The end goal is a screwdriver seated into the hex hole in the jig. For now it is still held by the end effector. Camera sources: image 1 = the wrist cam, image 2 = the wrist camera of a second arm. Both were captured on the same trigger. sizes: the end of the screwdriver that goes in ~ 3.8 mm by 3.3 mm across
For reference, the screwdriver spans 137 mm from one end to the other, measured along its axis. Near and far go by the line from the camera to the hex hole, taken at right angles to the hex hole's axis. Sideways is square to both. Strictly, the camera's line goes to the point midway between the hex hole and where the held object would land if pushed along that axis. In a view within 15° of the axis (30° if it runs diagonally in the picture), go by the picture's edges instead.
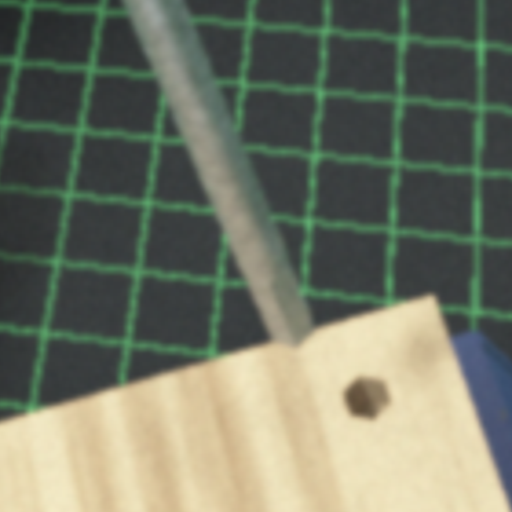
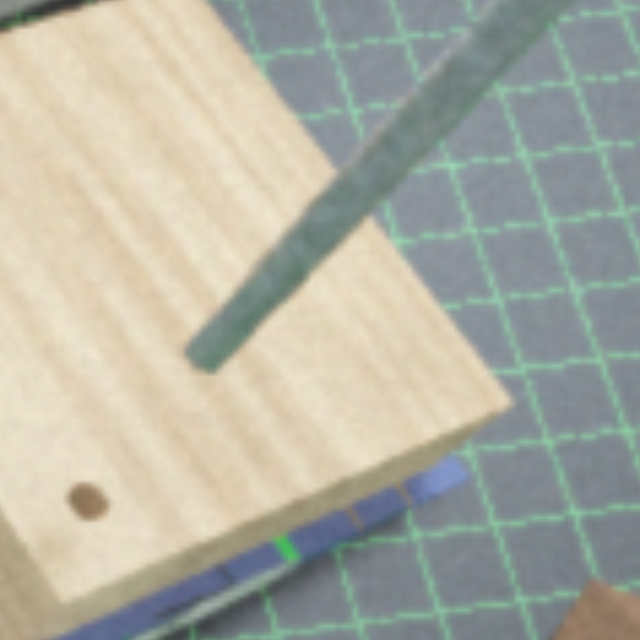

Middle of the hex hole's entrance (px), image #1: (366, 397)
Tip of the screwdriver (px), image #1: (292, 328)
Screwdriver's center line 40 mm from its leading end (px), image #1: (166, 31)
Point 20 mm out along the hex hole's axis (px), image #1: (316, 272)
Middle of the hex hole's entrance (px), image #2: (88, 501)
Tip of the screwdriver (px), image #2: (201, 357)
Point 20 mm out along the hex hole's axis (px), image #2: (205, 377)
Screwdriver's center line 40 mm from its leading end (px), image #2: (531, 1)
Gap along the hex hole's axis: 17 mm
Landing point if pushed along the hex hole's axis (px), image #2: (100, 466)
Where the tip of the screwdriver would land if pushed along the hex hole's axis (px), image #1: (337, 435)
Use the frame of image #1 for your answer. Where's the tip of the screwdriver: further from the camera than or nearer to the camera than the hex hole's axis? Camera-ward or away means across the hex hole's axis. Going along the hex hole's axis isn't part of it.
Nearer
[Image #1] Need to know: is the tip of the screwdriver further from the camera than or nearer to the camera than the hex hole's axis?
Nearer
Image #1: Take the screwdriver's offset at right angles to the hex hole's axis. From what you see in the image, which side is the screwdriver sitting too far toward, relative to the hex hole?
The left
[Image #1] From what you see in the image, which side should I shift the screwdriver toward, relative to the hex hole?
The right
